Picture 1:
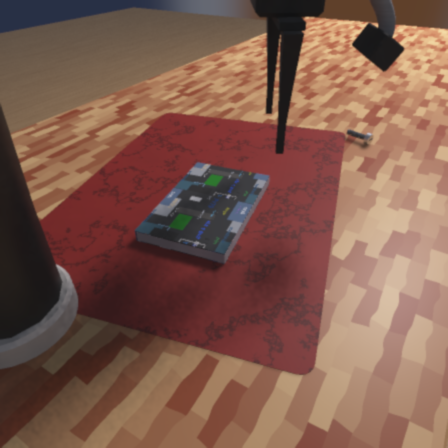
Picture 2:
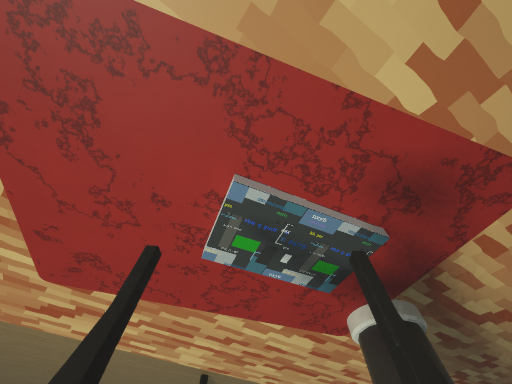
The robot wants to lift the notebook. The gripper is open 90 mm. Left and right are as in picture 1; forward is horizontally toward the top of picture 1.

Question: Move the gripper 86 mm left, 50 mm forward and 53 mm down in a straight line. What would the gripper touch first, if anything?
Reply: Nothing
